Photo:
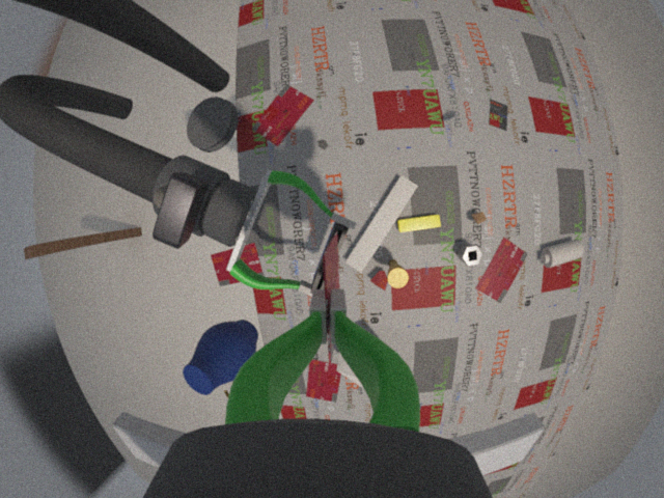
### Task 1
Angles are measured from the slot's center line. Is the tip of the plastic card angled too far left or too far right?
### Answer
Too far right

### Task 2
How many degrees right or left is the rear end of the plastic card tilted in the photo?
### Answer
5° left.

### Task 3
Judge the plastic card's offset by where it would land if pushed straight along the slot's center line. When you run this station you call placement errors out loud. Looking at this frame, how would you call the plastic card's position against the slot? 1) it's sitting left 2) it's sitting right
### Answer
2

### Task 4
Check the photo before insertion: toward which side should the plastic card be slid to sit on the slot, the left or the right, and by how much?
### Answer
The left, 6.8 mm

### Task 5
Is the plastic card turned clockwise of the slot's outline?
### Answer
No.

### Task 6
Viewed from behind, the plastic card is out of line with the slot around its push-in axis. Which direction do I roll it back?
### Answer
Clockwise
